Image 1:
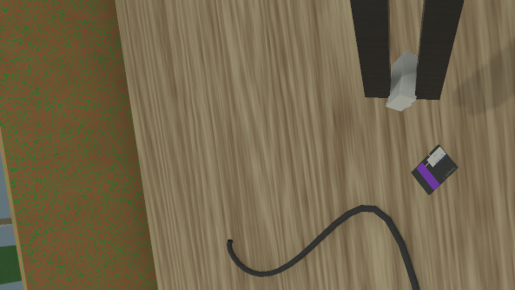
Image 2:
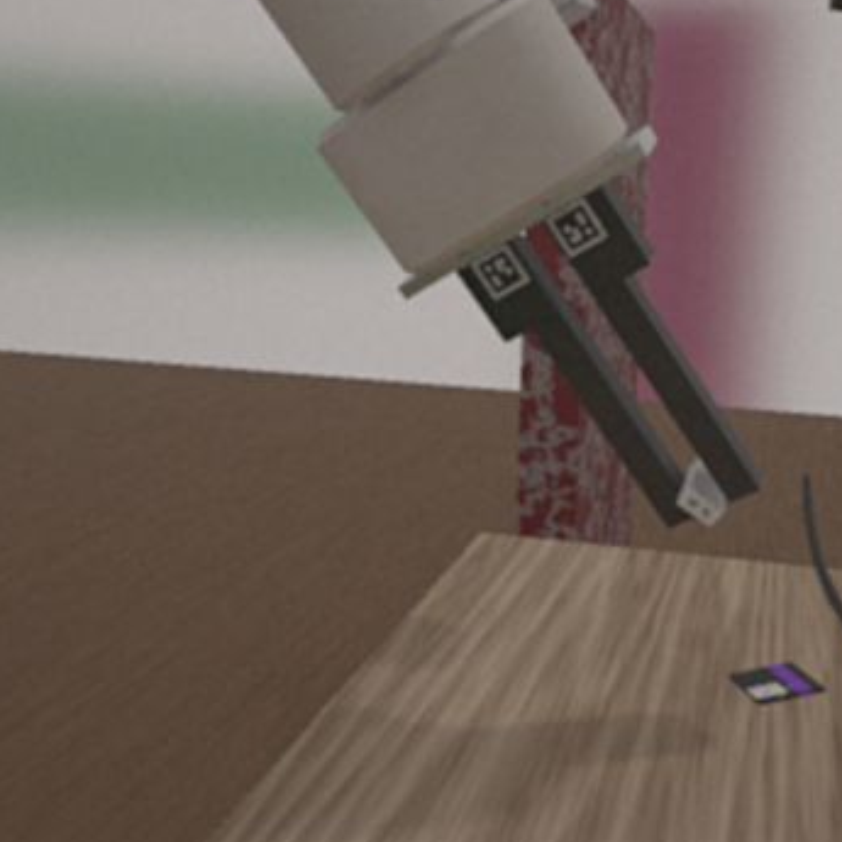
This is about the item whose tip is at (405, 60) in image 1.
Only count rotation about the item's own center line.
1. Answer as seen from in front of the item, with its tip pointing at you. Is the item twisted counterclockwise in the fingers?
yes

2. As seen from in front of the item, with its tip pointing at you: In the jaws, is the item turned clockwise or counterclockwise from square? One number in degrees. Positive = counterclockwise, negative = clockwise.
25

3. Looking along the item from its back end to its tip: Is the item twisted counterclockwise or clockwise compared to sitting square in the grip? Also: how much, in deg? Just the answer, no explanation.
25° clockwise
